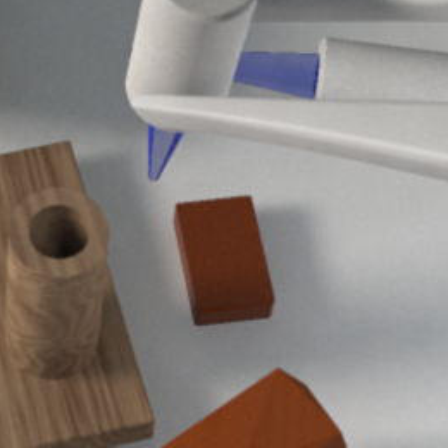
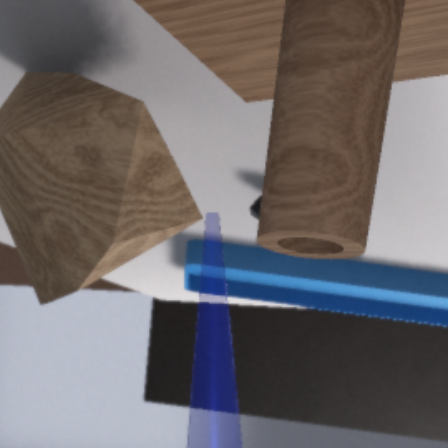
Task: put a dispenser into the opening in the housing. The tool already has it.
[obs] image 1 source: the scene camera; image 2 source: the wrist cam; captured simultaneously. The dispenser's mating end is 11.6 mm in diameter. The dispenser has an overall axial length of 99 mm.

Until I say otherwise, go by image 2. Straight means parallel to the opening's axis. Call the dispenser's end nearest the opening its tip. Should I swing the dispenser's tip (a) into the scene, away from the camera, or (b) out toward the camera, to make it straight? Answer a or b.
b

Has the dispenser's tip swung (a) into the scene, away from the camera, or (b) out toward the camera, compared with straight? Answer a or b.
a

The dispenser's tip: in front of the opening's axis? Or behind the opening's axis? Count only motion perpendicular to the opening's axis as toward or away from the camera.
In front

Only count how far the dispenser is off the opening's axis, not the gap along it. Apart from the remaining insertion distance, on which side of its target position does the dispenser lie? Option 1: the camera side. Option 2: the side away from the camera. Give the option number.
1

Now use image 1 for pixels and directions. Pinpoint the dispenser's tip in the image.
[153, 176]

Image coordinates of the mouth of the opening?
[58, 231]

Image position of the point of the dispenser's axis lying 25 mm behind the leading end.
[165, 131]

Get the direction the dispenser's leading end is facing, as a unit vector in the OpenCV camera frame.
[-0.03, 0.47, 0.88]

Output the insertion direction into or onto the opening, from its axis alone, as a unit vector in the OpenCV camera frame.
[0.00, 0.59, 0.81]

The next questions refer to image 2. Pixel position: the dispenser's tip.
[212, 214]

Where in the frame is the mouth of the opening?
[310, 246]

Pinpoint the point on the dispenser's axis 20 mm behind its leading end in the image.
[213, 333]

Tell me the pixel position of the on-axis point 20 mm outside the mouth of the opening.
[295, 350]

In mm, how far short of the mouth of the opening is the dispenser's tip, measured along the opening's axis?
0.3 mm

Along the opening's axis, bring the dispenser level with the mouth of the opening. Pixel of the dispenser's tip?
[212, 212]

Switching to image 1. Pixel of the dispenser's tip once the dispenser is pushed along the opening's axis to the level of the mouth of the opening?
[153, 177]
